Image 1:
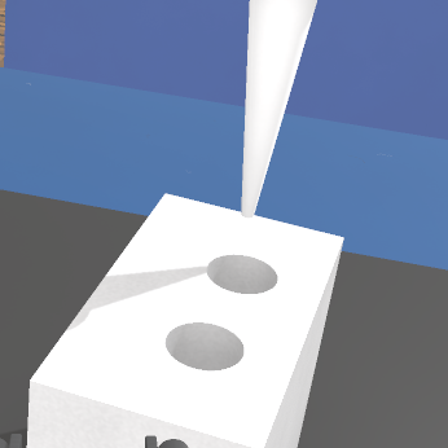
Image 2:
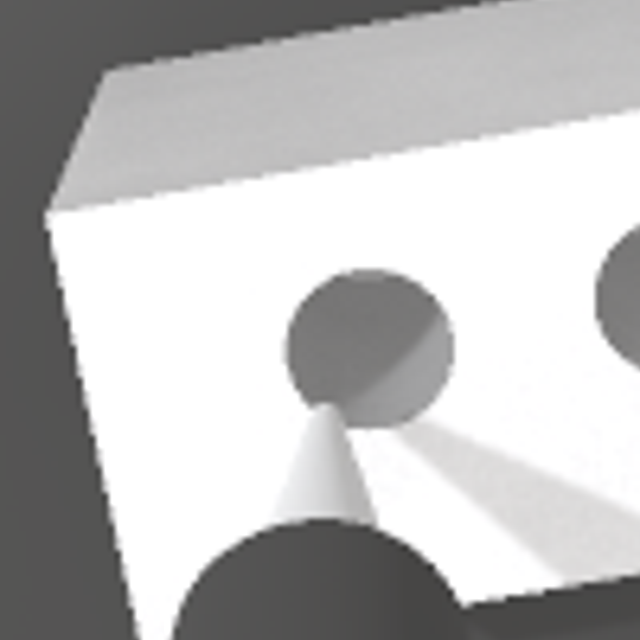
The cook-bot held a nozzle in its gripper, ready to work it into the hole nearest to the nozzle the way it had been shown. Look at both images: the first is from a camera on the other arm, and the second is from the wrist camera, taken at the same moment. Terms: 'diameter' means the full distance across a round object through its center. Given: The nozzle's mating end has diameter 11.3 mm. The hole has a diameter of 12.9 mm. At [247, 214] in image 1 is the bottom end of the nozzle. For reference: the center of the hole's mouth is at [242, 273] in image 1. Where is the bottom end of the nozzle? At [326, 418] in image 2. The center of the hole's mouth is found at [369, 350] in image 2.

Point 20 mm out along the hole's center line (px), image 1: [258, 175]
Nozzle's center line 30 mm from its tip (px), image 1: [273, 55]
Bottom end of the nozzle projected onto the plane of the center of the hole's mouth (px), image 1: [239, 262]

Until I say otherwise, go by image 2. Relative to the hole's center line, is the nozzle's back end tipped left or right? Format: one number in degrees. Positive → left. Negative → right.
0
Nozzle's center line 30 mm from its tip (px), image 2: [323, 571]

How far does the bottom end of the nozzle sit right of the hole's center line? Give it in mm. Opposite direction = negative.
-3.3

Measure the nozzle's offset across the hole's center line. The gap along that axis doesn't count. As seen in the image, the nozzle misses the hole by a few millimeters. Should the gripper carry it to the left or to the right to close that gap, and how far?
To the right, 3.3 mm
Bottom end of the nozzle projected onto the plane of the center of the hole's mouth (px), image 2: [327, 375]

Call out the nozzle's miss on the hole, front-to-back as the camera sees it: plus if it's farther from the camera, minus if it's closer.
+2.0 mm

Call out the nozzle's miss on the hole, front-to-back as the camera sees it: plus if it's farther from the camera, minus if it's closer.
+2.0 mm
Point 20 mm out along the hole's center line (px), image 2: [372, 435]
